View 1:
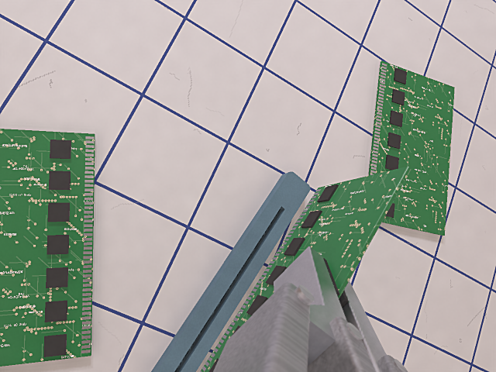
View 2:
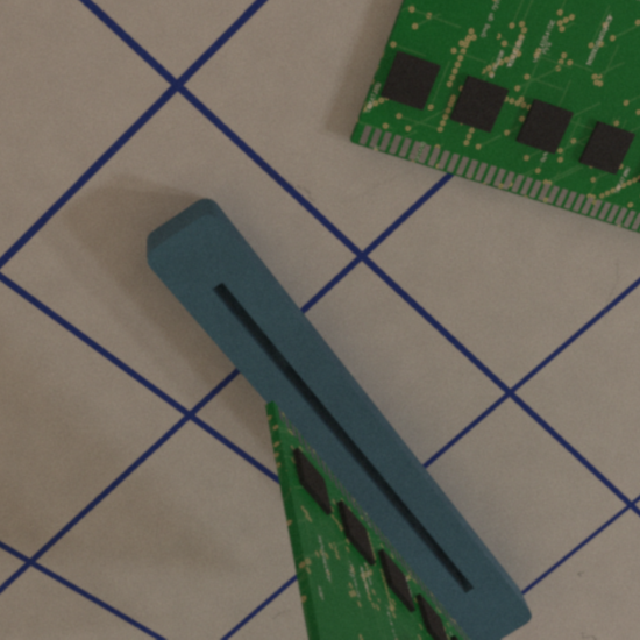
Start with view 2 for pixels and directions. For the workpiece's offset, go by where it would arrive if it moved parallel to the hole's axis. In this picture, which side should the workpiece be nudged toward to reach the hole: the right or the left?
It should be nudged toward the left.
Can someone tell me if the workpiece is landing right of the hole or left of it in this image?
It's landing right of it.
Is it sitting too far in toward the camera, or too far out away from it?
Too far out away from it
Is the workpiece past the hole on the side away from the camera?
Yes
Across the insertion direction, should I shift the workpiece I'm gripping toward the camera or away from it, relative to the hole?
I should shift it toward the camera.
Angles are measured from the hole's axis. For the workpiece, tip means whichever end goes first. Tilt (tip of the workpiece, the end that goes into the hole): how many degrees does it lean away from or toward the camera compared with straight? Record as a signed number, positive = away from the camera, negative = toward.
-2°
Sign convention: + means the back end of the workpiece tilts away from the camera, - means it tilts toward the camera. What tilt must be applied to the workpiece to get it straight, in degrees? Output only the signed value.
-2
